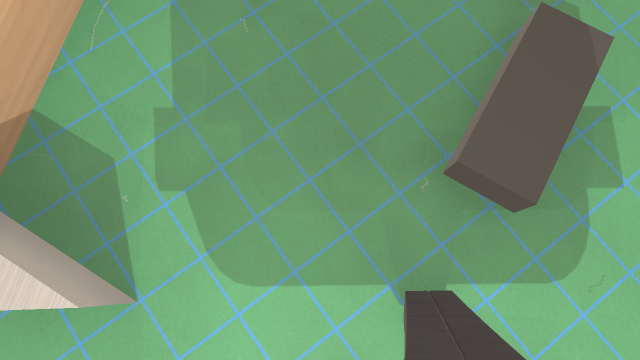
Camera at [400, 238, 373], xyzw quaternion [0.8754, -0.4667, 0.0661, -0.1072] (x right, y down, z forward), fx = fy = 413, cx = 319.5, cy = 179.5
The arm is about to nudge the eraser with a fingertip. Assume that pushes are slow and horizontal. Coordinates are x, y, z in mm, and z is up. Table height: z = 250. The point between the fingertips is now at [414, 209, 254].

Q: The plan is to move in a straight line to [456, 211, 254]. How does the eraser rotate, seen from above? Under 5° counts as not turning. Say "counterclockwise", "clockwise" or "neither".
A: neither

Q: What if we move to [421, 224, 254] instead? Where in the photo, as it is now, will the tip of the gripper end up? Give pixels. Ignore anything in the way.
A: [393, 249]
